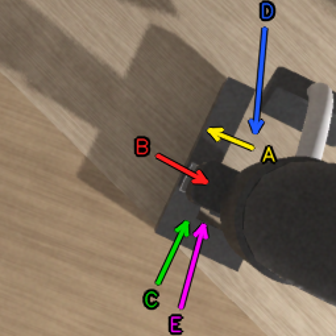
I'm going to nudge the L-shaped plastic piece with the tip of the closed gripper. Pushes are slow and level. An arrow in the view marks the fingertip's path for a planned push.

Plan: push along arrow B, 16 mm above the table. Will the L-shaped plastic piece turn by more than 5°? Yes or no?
No
